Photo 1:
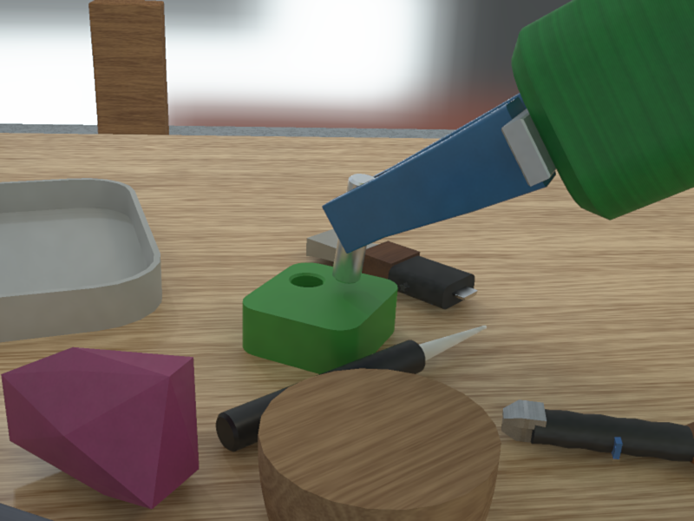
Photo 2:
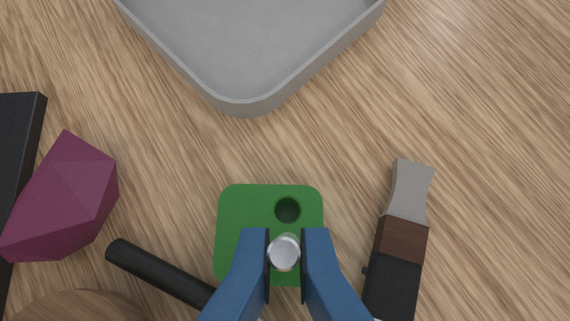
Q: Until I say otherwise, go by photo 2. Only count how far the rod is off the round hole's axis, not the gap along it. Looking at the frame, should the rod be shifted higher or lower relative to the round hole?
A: Higher

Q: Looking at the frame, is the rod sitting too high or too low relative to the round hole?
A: Too low

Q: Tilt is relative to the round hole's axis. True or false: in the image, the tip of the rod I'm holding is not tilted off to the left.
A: True

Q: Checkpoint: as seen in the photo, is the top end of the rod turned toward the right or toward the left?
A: left

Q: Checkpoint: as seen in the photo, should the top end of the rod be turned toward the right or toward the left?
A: right

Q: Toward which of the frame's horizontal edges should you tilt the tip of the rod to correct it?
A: Toward the bottom edge

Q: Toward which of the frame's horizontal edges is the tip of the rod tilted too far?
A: Toward the top edge
